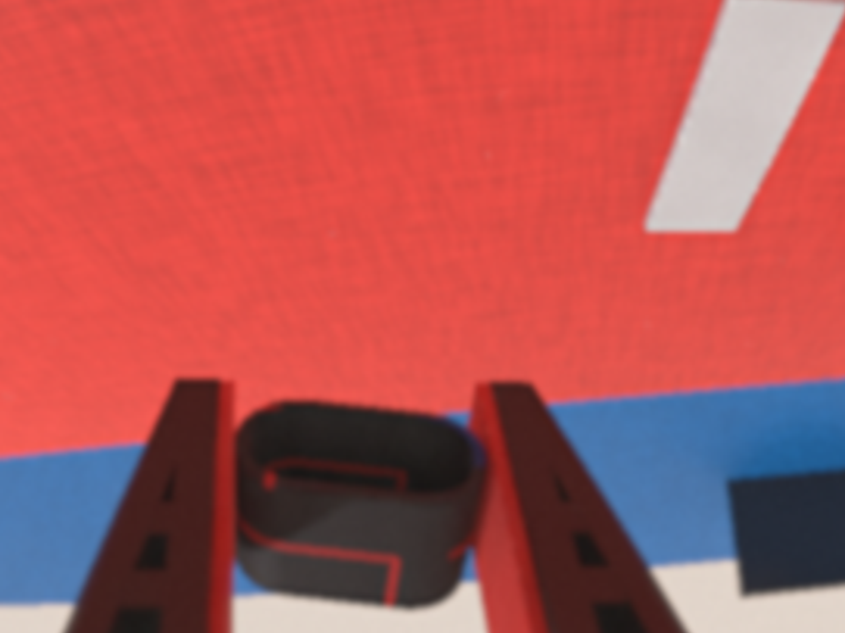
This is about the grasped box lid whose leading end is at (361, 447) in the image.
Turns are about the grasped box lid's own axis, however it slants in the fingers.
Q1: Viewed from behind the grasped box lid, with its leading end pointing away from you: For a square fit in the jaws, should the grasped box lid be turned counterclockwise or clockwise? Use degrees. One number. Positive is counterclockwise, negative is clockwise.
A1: -9

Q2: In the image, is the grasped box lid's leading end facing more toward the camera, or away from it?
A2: toward
